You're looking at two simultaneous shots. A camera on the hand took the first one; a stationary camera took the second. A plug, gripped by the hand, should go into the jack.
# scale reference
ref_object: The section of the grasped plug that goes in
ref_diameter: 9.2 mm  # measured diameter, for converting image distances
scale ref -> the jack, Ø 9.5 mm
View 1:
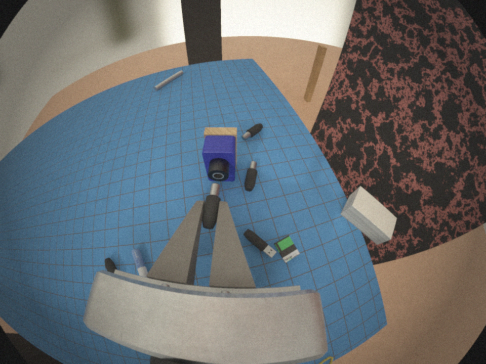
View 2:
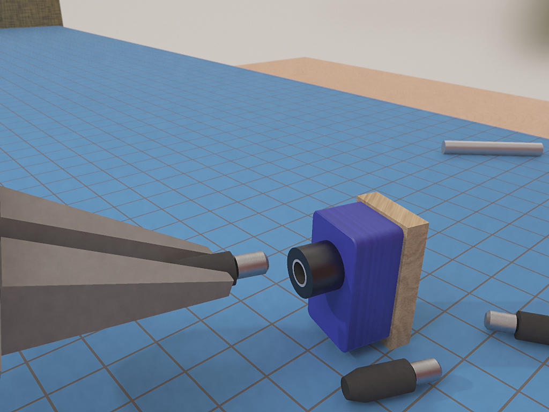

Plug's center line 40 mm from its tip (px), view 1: (208, 226)

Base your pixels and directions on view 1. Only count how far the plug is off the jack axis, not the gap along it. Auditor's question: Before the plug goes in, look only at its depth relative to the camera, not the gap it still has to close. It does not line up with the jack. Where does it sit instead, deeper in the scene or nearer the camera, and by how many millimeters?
Nearer the camera, 9.6 mm
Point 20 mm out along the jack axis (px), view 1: (216, 193)
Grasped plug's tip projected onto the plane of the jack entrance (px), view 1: (217, 170)

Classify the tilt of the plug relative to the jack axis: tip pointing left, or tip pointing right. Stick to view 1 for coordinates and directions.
Right

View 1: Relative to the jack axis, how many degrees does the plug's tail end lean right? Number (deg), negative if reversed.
-5
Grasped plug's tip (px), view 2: (266, 261)
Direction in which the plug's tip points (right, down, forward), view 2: [0.93, -0.13, 0.34]
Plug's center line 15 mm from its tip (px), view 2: (229, 268)
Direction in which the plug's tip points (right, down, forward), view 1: [0.10, -0.85, 0.51]
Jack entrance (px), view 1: (218, 176)
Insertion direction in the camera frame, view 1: [0.01, -0.86, 0.50]
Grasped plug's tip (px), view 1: (216, 184)
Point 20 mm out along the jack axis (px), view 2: (255, 284)
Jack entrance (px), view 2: (299, 273)
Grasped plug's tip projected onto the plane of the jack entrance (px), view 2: (300, 253)
